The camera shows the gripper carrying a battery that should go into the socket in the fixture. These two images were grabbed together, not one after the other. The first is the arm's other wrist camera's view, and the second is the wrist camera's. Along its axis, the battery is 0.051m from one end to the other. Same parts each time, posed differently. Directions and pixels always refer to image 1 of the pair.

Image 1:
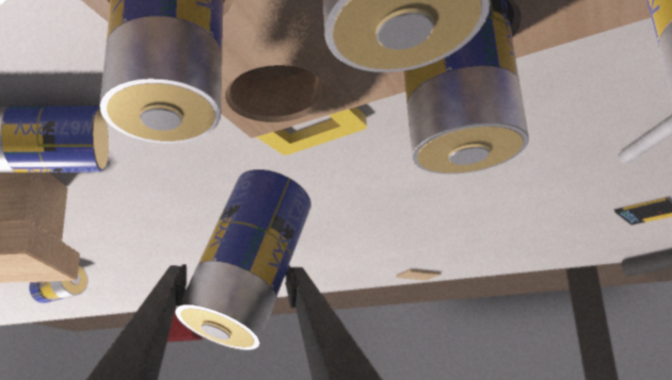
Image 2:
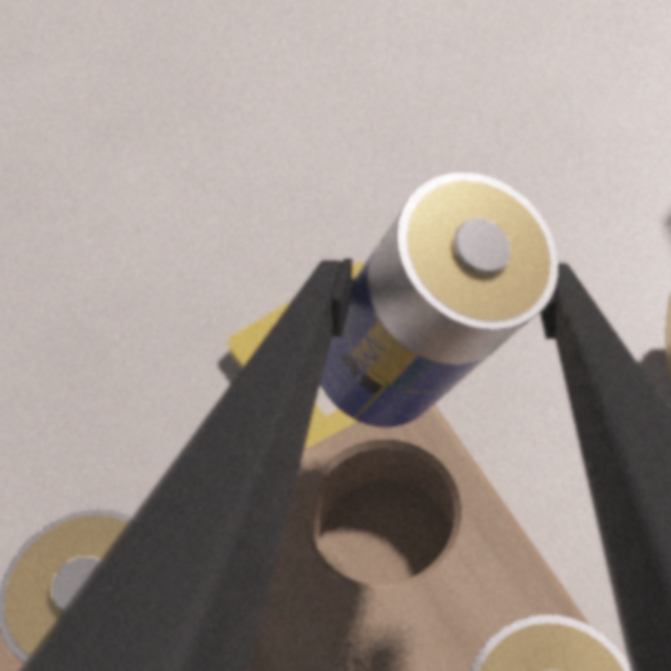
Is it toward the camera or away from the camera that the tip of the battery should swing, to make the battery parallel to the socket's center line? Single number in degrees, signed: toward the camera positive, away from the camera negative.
12.1

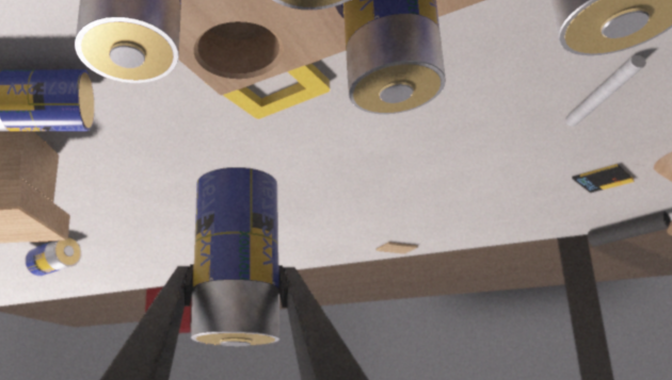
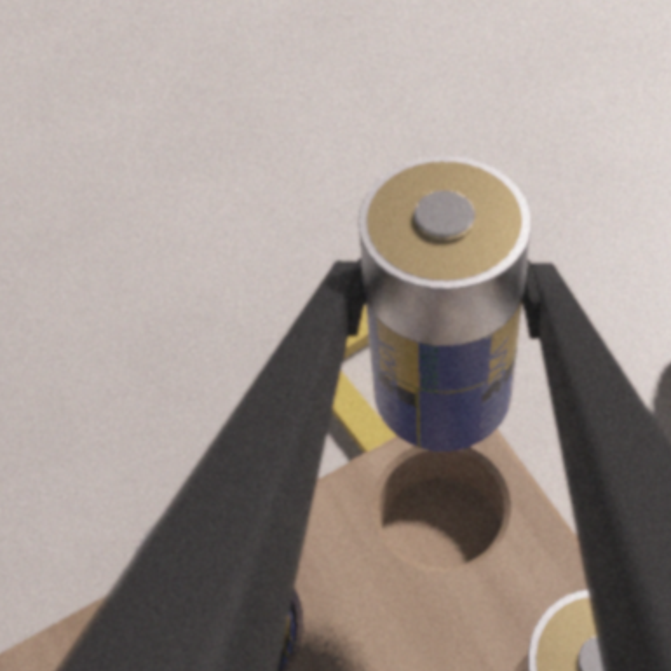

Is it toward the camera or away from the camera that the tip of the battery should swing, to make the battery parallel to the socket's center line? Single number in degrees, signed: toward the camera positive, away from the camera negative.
0.0

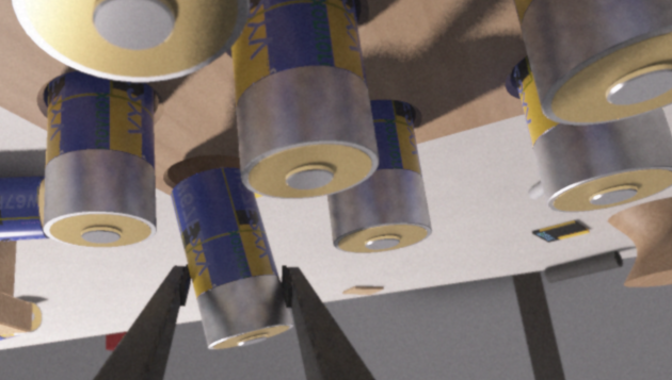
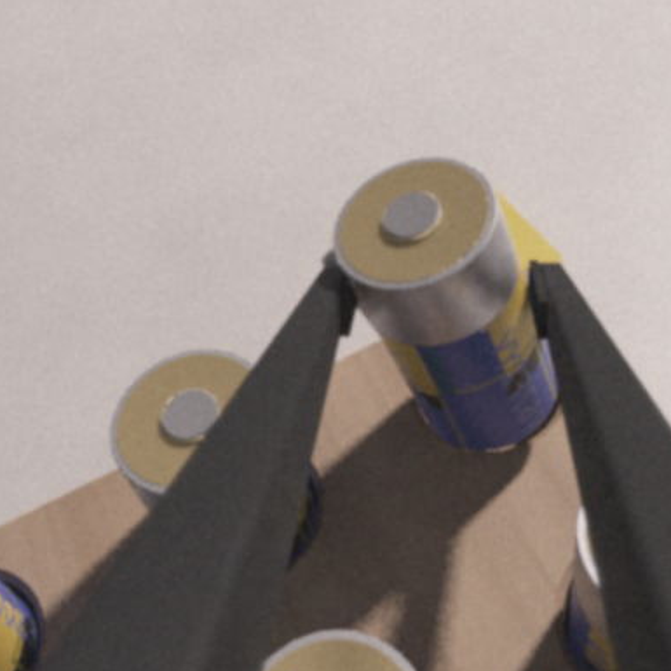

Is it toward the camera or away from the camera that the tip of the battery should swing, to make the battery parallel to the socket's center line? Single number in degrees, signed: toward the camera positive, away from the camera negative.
-0.3
